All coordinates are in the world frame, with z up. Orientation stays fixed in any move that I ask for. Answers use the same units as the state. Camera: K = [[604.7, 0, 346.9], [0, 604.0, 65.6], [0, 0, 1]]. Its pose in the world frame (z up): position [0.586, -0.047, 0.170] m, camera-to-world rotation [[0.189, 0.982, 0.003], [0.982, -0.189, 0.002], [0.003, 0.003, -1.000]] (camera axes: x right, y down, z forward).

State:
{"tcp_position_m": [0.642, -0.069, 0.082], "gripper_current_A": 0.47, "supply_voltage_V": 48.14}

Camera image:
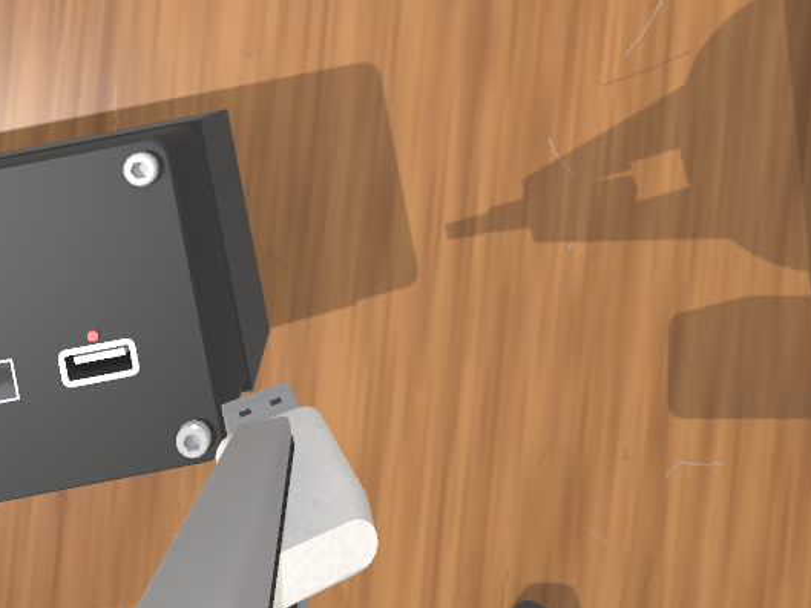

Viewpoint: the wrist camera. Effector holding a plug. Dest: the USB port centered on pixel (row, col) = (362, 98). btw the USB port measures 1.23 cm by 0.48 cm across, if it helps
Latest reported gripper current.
0.47 A
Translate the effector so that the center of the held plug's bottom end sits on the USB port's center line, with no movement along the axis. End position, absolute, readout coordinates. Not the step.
[0.632, -0.098, 0.082]
